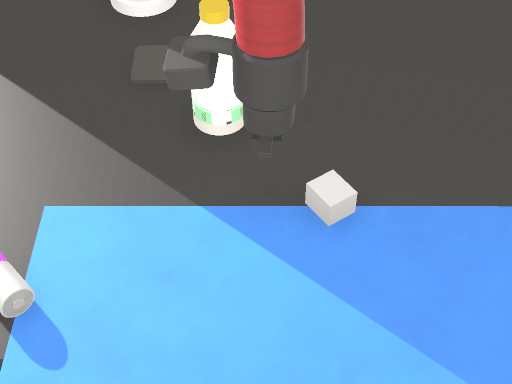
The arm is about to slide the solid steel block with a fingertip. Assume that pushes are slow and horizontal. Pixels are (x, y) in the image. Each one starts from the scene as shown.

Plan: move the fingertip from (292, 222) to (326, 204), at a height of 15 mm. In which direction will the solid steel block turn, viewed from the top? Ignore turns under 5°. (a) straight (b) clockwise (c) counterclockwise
c

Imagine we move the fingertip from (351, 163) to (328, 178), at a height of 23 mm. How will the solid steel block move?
It slides, and turns counterclockwise by about 25° (seen from above).

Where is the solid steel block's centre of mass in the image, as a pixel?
(330, 197)

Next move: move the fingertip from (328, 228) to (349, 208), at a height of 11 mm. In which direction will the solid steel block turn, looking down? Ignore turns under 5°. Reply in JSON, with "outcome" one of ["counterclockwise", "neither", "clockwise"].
{"outcome": "counterclockwise"}

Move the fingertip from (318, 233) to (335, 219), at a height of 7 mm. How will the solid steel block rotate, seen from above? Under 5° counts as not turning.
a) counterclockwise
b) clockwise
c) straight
a

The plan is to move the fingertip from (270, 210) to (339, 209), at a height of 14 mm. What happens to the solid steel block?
It slides, and turns counterclockwise by about 40° (seen from above).

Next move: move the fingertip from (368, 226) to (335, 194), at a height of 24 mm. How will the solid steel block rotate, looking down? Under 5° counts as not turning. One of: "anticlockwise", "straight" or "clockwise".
straight

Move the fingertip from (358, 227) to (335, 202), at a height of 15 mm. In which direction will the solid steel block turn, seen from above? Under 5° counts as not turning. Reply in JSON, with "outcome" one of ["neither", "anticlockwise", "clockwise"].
{"outcome": "neither"}

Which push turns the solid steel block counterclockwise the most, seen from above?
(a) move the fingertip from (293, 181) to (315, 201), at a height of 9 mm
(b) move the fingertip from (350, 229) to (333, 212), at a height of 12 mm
(a)
